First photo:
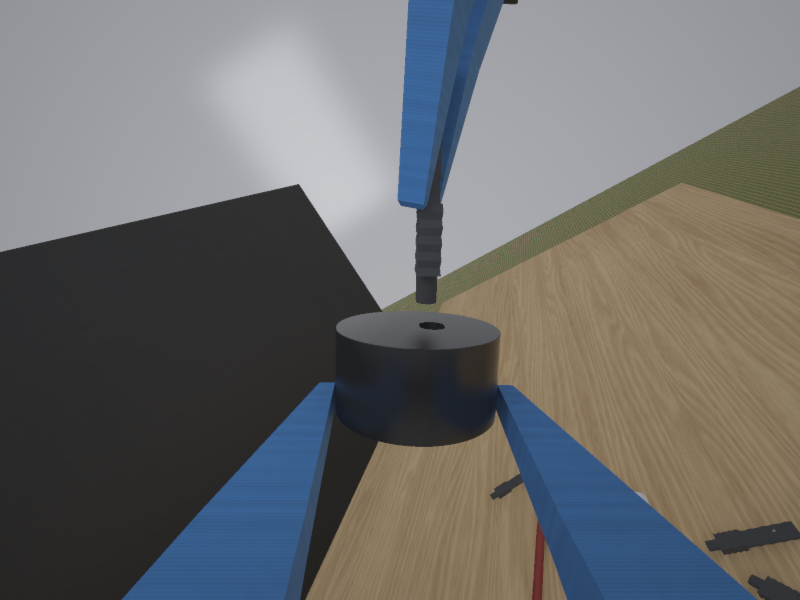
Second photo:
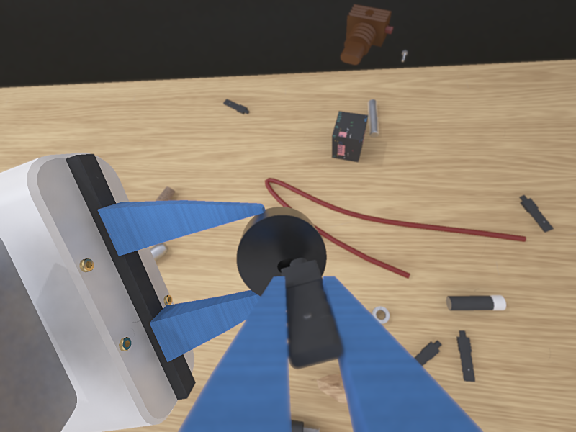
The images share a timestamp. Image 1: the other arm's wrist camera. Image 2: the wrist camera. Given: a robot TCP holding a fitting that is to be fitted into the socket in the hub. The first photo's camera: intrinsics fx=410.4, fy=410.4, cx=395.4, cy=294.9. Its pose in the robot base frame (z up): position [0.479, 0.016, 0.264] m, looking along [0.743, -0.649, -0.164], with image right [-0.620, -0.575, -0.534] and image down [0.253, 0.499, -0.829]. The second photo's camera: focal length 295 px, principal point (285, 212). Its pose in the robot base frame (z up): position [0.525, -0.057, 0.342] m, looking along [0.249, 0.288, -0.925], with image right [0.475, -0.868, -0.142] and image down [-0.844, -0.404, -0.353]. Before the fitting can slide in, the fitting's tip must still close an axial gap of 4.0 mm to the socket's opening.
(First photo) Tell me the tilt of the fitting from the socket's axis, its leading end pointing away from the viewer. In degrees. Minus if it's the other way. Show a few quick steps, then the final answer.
If it were straight, the fitting would be seen about 80° from end-on
It's seen about 78° from end-on
Its tail end leans 80 - 78 = 2° toward the viewer, so its leading end points away from the viewer
Answer: 2

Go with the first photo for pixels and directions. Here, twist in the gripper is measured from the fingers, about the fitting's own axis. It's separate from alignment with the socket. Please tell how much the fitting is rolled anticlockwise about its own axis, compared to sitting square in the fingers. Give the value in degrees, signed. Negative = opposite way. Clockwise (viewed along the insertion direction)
15

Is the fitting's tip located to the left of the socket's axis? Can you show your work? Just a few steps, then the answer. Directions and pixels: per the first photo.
Leading end at (425, 301), socket at (431, 325)
Gap along the axis ≈ 4.0 mm
Pushed straight in, it lands at (425, 320)
Its miss has a component of 6.9 px to the left
Scale that way ≈ 5.09 px/mm
Offset = 6.9 / 5.09 = 1.4 mm
Answer: yes

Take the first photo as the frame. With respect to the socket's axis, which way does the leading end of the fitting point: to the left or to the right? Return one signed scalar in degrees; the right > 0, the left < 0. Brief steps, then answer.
Leading end at (425, 301)
20 mm back along its center line: (429, 199)
If it were straight, that would be at (429, 199)
The difference has a component of 0.1 px to the right
At about 5.21 px/mm, that's 0.1 / 5.21 = 0.0 mm
Its tail end leans asin(0.0 / 20) = 0° that way
Answer: 0

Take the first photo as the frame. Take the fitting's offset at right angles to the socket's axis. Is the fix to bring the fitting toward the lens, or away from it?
Toward the lens, 4.1 mm.
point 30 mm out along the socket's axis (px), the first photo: (438, 163)
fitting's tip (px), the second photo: (299, 264)
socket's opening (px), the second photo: (286, 265)
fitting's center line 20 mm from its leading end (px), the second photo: (304, 292)
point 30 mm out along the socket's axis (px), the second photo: (294, 311)
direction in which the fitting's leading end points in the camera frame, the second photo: [-0.02, -0.20, 0.98]
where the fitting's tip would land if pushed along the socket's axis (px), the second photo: (297, 259)

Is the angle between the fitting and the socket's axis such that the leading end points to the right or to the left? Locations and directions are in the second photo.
right

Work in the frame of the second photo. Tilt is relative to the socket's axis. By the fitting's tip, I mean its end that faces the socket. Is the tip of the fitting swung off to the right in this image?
Yes.

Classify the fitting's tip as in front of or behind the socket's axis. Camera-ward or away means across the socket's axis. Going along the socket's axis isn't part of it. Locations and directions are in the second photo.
in front
